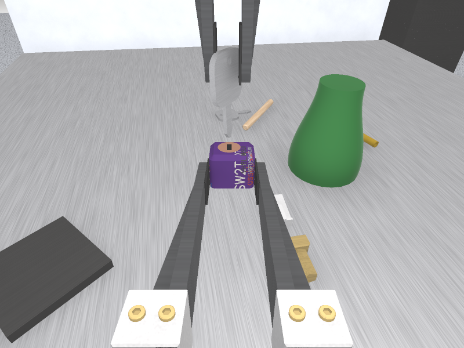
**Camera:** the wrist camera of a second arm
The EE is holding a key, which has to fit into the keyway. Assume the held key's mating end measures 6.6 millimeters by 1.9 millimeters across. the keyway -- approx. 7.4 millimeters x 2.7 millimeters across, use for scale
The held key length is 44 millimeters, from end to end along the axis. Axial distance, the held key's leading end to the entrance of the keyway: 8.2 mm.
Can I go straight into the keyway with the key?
Not yet. Roll the key 30° counterclockwise, as seen from its rear end. Shift the key 3.9 mm to the far side. Then push it straight in.

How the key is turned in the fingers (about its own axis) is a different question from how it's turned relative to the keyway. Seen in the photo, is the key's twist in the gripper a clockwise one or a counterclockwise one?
It's a clockwise twist.

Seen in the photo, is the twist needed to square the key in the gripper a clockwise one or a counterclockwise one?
It's a counterclockwise twist.

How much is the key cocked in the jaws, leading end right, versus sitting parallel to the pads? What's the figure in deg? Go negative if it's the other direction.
1

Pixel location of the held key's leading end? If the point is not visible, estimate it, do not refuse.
x=228, y=136

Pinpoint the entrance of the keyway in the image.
x=229, y=147

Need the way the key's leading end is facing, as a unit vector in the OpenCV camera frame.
[0.03, 0.85, 0.53]

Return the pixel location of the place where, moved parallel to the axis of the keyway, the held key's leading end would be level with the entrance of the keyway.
x=228, y=150
